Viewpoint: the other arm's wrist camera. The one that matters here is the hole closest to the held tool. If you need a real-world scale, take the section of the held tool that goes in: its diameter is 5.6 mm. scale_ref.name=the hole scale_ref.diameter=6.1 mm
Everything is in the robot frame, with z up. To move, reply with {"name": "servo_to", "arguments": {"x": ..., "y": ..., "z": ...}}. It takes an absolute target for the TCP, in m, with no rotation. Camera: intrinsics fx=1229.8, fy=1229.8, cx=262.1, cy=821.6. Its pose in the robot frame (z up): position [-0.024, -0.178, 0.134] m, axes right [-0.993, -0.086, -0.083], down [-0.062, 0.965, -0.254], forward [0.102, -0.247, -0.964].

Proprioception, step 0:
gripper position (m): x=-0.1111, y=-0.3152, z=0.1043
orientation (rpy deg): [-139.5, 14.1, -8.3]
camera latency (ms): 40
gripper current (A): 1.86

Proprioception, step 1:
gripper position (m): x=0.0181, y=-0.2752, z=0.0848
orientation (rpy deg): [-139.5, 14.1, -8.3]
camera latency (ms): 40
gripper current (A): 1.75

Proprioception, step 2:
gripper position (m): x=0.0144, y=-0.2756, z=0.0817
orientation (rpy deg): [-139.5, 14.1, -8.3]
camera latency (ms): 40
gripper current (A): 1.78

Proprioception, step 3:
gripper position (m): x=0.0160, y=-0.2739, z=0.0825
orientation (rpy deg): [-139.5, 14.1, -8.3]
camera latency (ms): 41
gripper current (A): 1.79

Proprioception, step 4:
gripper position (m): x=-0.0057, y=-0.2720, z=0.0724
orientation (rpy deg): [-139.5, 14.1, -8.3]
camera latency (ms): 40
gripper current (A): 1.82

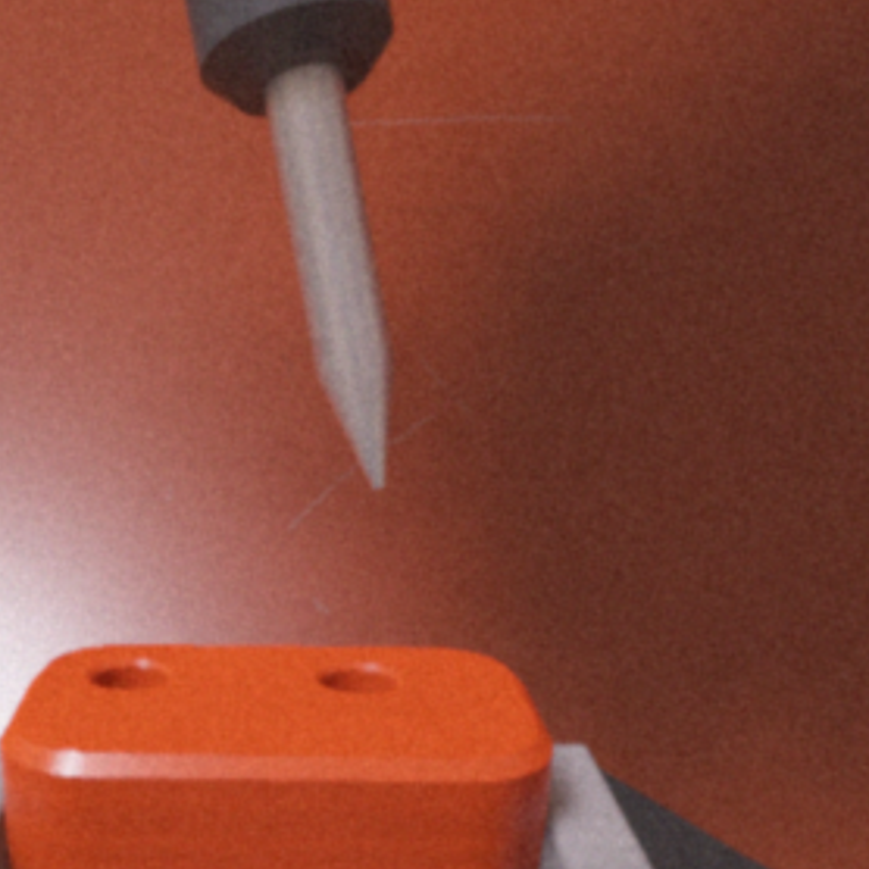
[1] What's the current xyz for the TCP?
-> x=-0.0057, y=-0.2720, z=0.0724

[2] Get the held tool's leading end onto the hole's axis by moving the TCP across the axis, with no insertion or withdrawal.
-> {"name": "servo_to", "arguments": {"x": -0.0050, "y": -0.2702, "z": 0.0744}}

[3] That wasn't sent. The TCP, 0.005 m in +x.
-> {"name": "servo_to", "arguments": {"x": -0.0007, "y": -0.2720, "z": 0.0724}}

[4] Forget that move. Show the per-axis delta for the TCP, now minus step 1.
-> x=-0.0238, y=0.0032, z=-0.0124
